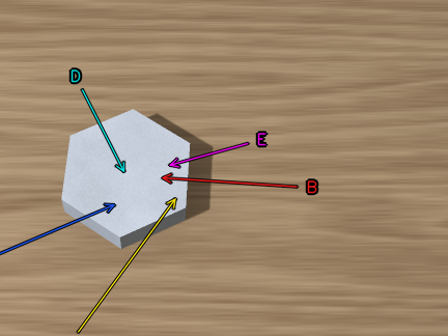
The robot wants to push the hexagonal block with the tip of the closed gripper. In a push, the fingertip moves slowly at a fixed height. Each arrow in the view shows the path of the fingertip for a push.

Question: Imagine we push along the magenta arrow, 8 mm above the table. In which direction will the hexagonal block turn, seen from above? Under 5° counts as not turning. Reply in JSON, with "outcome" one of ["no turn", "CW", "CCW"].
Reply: {"outcome": "no turn"}
